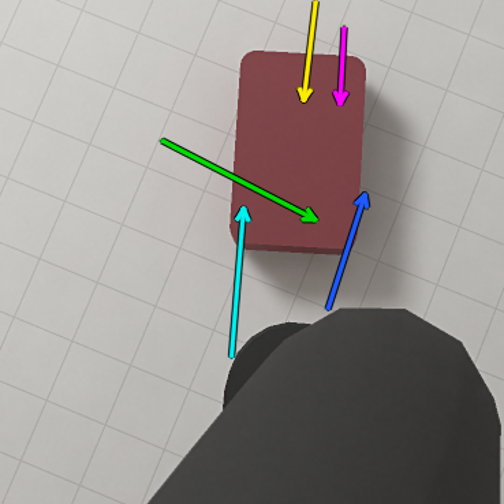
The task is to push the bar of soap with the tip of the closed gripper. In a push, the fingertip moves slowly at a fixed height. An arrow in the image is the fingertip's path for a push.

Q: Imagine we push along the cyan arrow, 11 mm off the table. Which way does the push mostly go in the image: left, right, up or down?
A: up

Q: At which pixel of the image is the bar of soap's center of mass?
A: (298, 154)

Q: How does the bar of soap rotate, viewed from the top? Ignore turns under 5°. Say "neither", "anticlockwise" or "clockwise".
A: clockwise
